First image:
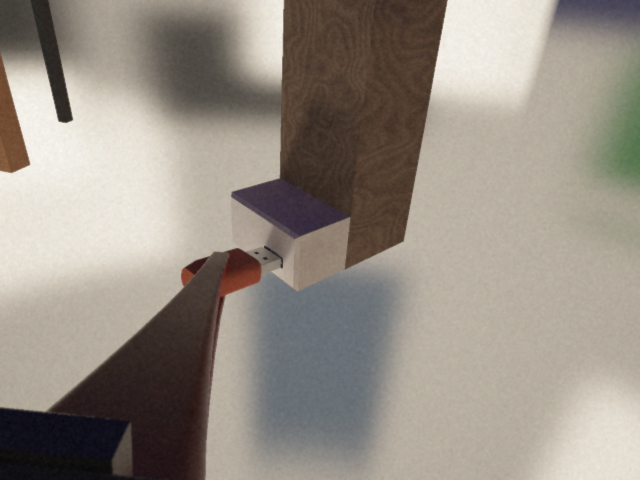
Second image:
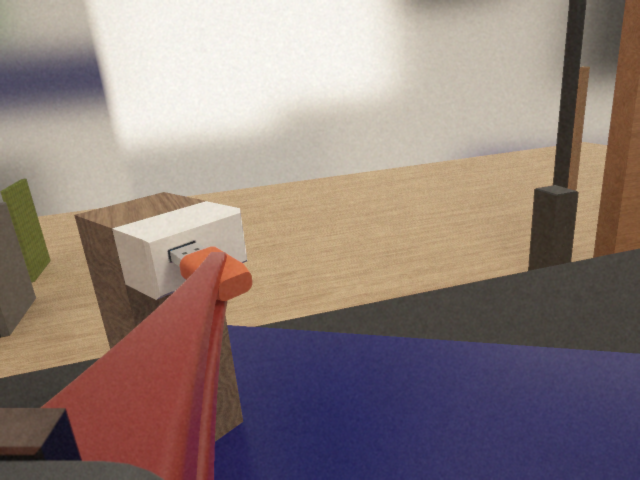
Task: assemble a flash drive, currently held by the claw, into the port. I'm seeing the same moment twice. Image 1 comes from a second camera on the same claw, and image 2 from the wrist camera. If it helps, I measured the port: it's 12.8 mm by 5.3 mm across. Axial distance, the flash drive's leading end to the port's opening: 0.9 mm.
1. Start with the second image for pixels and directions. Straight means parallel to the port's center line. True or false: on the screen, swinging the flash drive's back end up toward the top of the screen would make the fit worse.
False
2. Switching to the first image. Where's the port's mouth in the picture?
(273, 256)
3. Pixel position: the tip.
(271, 257)
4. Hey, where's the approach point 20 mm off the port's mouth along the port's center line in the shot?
(230, 273)
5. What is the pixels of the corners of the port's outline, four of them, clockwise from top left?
(263, 244), (283, 258), (282, 269), (263, 255)
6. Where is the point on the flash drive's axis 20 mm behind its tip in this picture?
(231, 270)
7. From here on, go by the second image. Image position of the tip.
(184, 251)
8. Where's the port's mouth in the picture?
(182, 251)
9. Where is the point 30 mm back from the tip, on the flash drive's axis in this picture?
(225, 279)
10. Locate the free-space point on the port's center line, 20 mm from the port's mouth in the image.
(211, 261)
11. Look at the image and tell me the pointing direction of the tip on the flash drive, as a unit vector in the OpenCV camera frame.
[-0.68, -0.31, 0.66]
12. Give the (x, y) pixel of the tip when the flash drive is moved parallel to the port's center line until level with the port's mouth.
(183, 251)
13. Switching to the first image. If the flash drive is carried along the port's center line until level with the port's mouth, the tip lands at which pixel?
(272, 256)
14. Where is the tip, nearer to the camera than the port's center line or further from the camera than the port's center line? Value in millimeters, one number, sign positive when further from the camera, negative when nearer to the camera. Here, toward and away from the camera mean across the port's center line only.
0.1
